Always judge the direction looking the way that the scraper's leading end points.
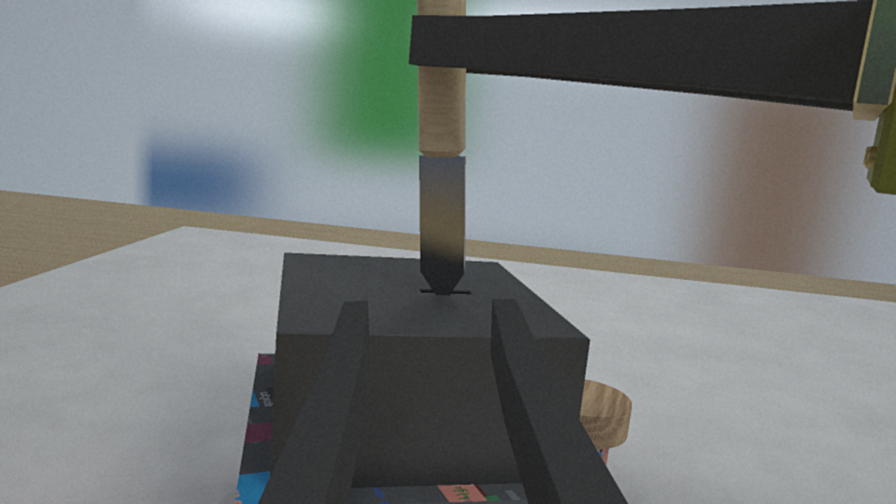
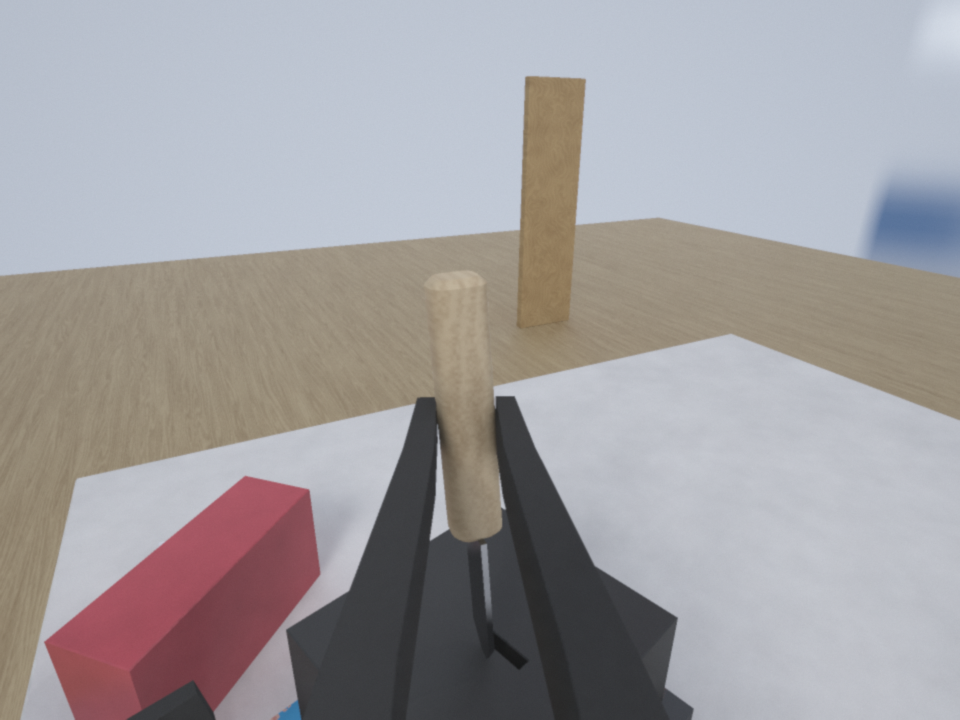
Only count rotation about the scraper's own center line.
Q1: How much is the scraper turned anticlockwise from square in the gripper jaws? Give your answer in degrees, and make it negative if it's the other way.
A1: 17
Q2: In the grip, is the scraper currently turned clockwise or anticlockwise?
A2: anticlockwise
